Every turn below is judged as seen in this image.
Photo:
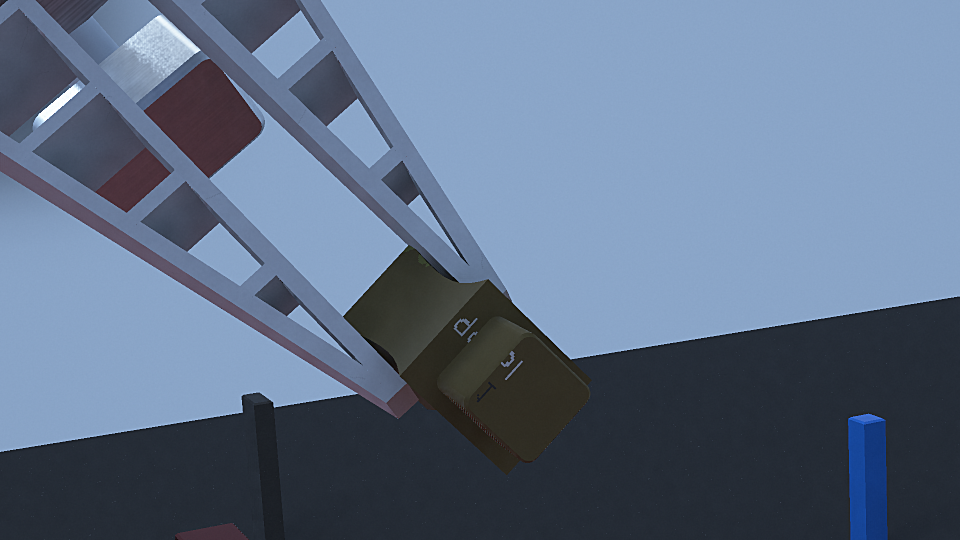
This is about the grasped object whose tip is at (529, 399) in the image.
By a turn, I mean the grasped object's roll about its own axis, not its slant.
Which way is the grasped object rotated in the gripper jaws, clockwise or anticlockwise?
anticlockwise

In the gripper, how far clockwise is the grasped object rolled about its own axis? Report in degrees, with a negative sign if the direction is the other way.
-5
